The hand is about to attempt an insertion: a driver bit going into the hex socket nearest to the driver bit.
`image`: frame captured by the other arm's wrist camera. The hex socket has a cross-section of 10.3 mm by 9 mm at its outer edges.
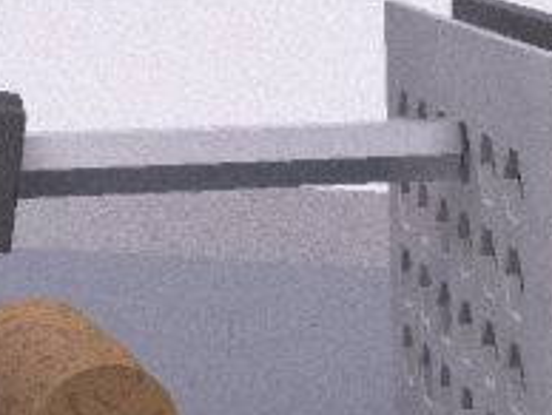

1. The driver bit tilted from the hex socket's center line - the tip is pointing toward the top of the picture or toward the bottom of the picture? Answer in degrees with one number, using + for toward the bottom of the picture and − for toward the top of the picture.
0
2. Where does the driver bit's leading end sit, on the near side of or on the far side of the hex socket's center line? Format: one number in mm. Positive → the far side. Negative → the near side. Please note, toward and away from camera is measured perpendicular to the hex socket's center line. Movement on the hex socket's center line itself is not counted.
-2
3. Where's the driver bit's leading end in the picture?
[458, 148]
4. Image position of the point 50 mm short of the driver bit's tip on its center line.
[95, 162]
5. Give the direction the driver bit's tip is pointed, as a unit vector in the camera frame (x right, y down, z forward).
[0.94, -0.06, 0.34]
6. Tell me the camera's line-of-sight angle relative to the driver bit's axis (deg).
78°
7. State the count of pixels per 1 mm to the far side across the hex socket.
1.5
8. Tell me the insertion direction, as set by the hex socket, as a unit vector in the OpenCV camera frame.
[0.94, -0.06, 0.34]
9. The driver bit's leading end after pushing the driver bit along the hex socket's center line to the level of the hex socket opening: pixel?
[465, 148]
